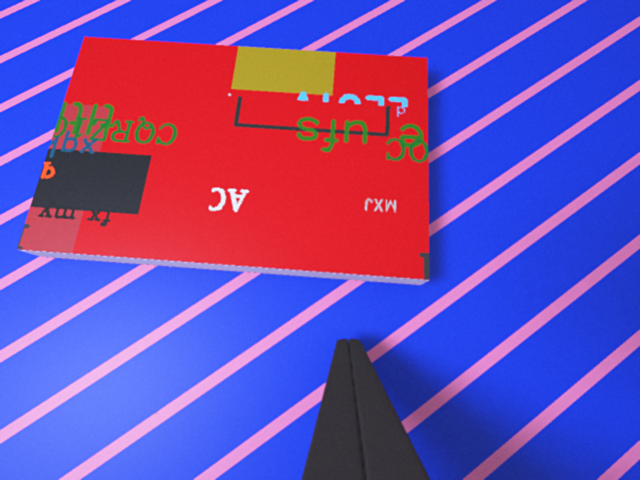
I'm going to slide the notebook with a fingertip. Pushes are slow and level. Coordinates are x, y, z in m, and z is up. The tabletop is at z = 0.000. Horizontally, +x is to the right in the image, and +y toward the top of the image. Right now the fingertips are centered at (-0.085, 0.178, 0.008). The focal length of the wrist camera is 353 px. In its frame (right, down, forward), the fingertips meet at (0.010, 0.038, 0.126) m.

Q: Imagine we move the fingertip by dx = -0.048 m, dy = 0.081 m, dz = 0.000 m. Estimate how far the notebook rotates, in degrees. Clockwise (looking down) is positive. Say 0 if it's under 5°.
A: 0

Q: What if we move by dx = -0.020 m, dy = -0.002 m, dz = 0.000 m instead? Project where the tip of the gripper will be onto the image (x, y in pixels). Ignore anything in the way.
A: (292, 351)

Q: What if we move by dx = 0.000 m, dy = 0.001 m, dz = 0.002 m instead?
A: (348, 342)
